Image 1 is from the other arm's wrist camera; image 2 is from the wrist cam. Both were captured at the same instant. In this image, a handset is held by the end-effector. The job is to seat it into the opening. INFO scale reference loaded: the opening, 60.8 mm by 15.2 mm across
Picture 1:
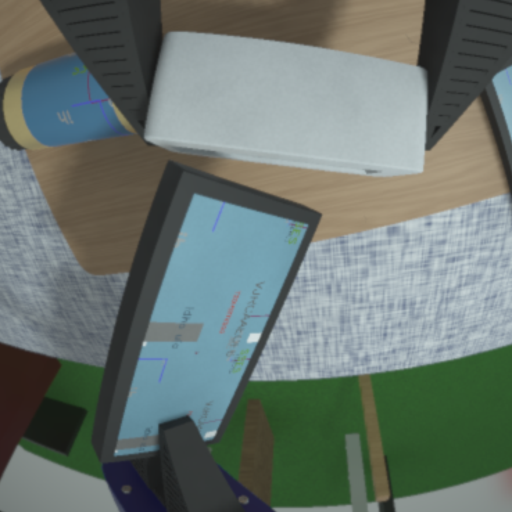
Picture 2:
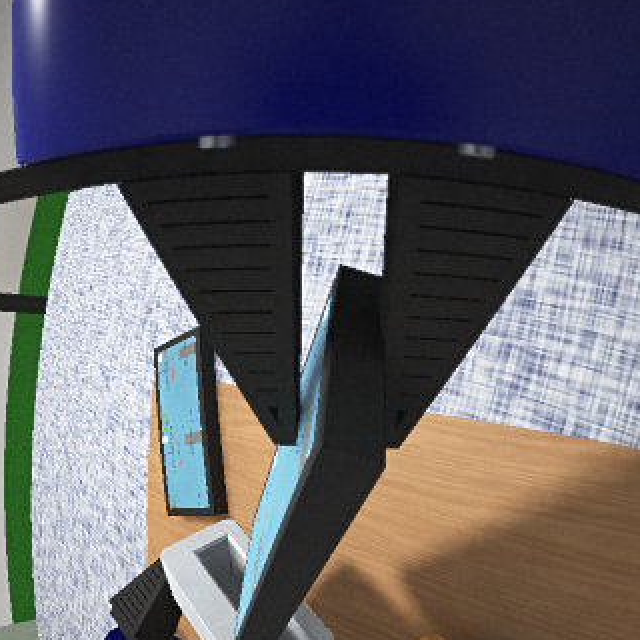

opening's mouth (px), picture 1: (275, 161)
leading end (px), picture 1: (255, 190)
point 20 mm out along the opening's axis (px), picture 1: (268, 226)
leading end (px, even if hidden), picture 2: (255, 590)
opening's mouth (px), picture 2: (250, 594)
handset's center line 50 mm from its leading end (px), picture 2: (283, 521)
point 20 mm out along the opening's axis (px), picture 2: (246, 563)
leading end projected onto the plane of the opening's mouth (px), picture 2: (257, 603)
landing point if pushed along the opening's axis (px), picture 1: (259, 159)

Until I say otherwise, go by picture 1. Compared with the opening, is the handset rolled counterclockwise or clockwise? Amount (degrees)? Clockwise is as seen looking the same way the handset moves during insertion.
clockwise, 40 deg

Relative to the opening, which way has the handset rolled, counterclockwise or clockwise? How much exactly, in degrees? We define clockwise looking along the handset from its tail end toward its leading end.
clockwise, 40 deg

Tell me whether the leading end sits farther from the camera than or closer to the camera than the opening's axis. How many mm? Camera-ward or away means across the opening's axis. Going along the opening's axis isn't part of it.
0 mm

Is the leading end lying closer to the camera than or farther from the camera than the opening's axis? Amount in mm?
0 mm

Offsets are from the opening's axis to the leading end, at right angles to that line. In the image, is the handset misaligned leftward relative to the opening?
Yes

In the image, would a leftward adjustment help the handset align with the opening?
No

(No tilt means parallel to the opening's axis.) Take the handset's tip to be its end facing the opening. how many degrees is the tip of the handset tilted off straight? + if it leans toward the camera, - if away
+5°

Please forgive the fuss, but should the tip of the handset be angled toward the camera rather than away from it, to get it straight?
No

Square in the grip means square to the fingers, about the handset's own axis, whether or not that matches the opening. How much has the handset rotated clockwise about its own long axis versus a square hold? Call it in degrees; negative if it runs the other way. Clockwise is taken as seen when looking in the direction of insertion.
2

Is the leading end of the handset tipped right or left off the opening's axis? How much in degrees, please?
right, 16 deg

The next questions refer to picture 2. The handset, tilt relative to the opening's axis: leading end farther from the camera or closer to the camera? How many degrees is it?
farther, 12 deg

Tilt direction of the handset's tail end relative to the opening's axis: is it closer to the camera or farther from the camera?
closer

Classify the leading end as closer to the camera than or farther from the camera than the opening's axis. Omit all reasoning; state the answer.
closer

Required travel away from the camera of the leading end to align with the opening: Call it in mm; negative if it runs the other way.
5
